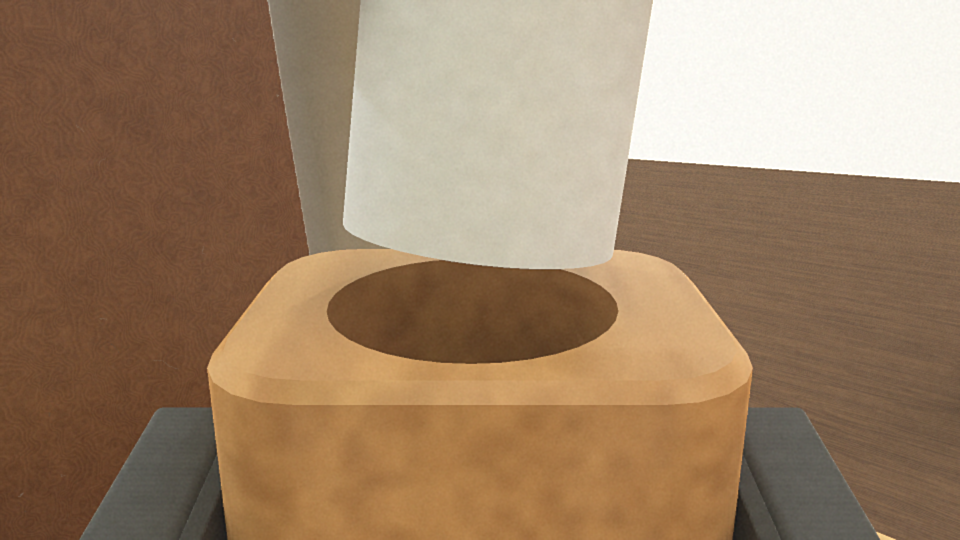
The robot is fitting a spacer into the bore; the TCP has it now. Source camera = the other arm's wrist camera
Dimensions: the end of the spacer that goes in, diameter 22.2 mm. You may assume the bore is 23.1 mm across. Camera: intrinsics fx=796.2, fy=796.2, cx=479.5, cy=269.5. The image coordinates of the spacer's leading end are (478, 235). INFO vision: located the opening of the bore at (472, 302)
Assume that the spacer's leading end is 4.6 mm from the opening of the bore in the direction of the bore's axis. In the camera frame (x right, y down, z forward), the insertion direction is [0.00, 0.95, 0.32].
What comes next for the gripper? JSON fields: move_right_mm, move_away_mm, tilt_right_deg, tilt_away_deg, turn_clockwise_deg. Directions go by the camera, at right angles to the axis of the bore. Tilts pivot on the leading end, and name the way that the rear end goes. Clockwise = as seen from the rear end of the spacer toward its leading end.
{"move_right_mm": -0.5, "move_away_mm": -3.6, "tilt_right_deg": -7, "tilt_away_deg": -5, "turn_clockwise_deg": 0}
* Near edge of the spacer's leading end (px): (480, 265)
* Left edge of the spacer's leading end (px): (344, 220)
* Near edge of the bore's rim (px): (472, 363)
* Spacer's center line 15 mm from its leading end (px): (500, 49)
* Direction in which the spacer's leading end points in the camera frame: [-0.12, 0.97, 0.22]
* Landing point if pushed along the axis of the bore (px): (478, 287)
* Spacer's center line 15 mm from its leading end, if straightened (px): (478, 47)
